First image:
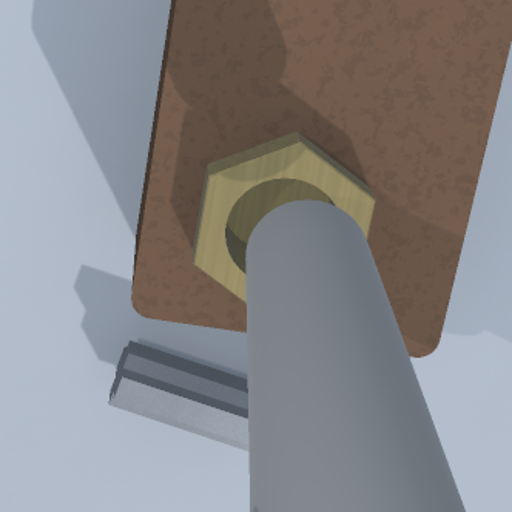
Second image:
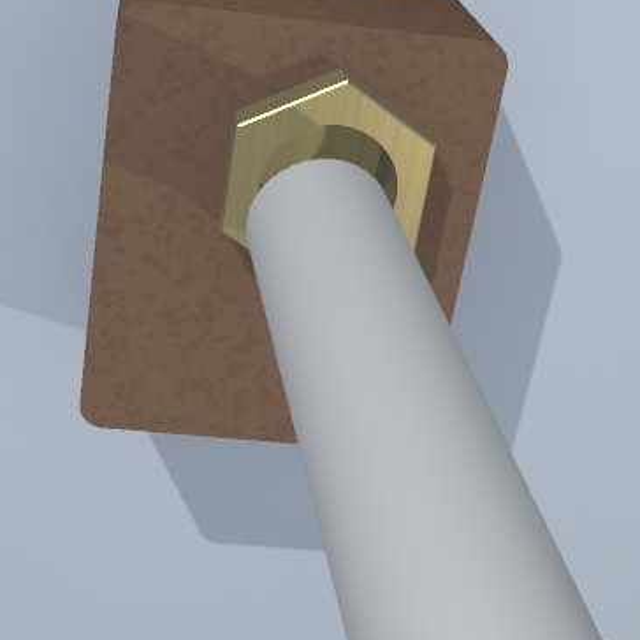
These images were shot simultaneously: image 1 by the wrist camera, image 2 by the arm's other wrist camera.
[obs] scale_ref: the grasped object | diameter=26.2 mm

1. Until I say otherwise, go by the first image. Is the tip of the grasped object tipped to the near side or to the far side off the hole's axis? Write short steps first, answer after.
Tip at (307,258)
50 mm back along its center line: (325,357)
If it were straight, that would be at (343,379)
The difference has a component of 25.3 px to the near side
At about 5.33 px/mm, that's 25.3 / 5.33 = 4.7 mm
Its back end leans asin(4.7 / 50) = 5° that way, so its tip points to the far side
Final answer: Far side

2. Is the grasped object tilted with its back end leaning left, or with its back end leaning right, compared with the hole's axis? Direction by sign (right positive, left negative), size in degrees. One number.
-2
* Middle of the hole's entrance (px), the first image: (283,233)
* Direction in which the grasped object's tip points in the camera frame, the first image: [0.12, -0.19, 0.98]
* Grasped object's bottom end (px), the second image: (318,225)
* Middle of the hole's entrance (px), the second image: (328,190)
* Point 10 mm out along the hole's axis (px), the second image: (334,211)
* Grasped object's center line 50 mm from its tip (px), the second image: (379,391)
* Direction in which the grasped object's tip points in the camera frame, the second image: [-0.11, -0.46, 0.88]
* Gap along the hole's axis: 15.0 mm
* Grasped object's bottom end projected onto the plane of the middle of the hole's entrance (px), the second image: (310,193)
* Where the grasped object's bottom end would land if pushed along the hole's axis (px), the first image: (299,231)
